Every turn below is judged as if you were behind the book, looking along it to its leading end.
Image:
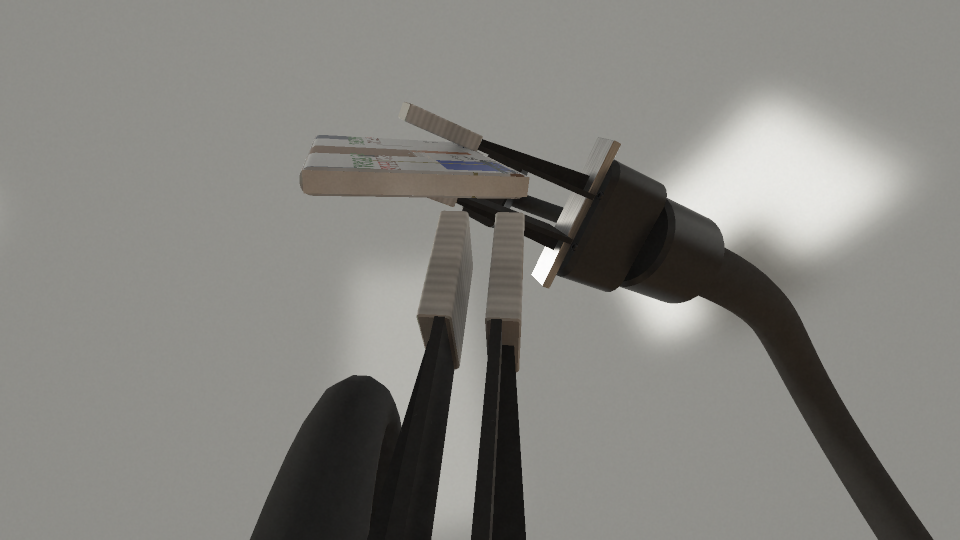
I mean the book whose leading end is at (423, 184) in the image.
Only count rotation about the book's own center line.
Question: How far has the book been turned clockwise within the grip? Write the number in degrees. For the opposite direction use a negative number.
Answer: 19
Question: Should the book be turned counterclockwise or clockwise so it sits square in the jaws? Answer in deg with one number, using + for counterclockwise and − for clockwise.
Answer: 19
